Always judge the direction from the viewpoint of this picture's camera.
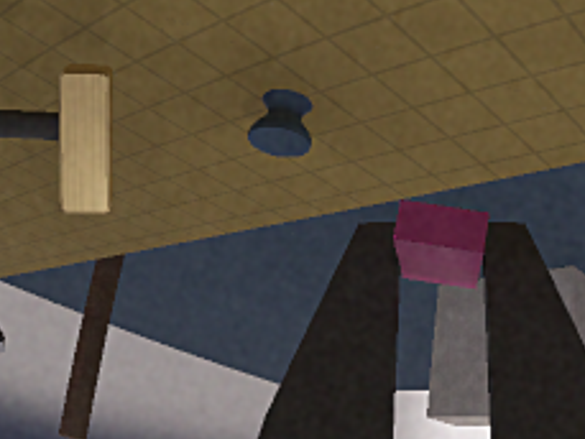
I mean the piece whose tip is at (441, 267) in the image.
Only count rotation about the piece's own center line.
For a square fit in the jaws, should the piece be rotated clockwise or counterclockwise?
Counterclockwise
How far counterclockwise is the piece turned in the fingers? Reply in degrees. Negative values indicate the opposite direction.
-9.1
